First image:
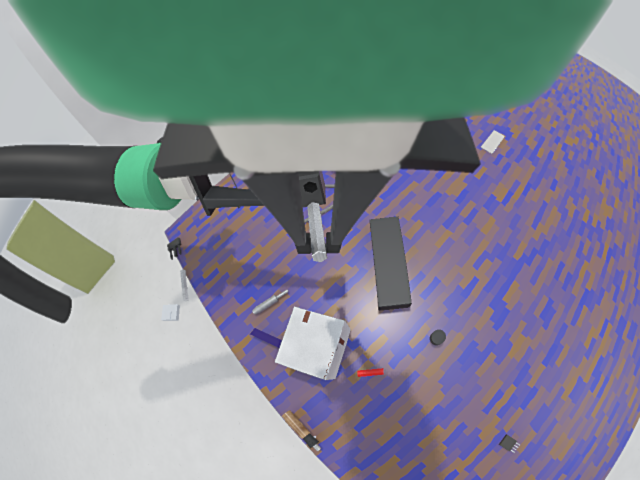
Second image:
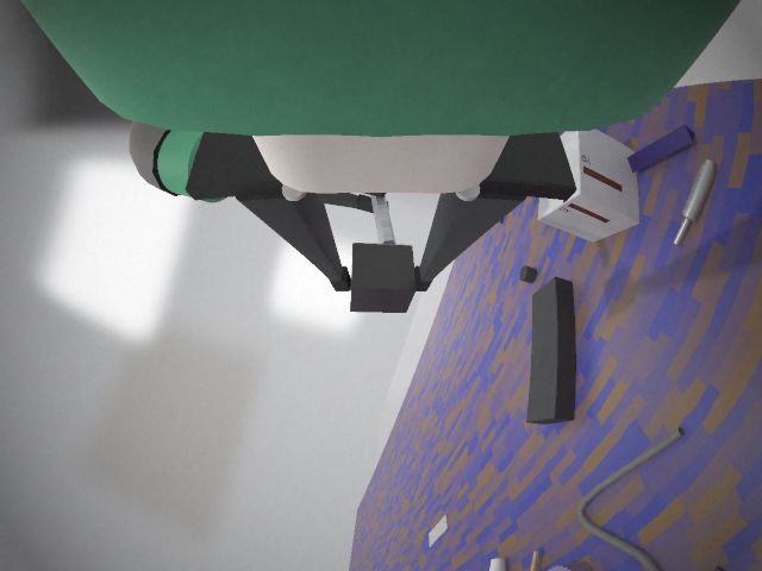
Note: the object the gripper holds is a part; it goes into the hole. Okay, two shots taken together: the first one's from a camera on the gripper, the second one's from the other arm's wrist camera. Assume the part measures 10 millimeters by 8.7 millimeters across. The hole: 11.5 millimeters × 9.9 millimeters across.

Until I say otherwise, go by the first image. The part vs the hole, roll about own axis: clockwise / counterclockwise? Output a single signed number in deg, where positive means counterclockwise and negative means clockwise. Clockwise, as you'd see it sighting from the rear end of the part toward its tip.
0
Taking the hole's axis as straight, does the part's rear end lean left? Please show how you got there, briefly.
Tip at [313, 207]
50 mm back along its center line: [319, 253]
If it were straight, that would be at [313, 259]
The difference has a component of 5.4 px right
At about 1.61 px/mm, that's 5.4 / 1.61 = 3.4 mm
Its rear end leans asin(3.4 / 50) = 4° that way, so its tip points left
Answer: No
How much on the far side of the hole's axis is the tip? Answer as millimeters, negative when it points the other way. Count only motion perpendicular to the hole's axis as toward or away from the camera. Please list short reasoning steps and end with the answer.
The first image: tip at [313, 207], hole at [310, 187]
The second image: tip at [387, 245], hole at [369, 260]
Let g be the gap along the axis, d the offset away from the first image's camera, and s the offset to the right in the first image
s ≈ 2.5 mm
In the first image it looks 15.1 mm out along the axis: 0.6 g + 0.8 d - 0.01 s = 15.1
In the second image it looks 8.6 mm out along the axis: 0.84 g + 0.06 d - 0.55 s = 8.6
Solving: g = 11.1 mm, d = 10.6 mm
Answer: 10.6
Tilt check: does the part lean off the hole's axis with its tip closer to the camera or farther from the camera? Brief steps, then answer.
If it were straight, the part would be seen about 41° from end-on
It's seen about 35° from end-on
Its rear end leans 41 - 35 = 6° closer to the camera, so its tip points farther from the camera
Answer: Farther
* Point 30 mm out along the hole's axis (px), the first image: [310, 213]
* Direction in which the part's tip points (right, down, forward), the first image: [-0.09, -0.66, 0.74]
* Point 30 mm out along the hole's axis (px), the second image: [369, 220]
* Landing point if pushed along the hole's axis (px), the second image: [388, 261]
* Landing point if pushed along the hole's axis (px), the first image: [313, 197]
